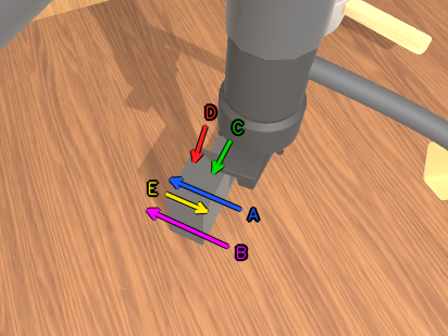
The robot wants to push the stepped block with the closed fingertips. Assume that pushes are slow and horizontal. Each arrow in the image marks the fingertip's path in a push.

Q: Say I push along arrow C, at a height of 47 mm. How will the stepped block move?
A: It slides along with almost no turn.
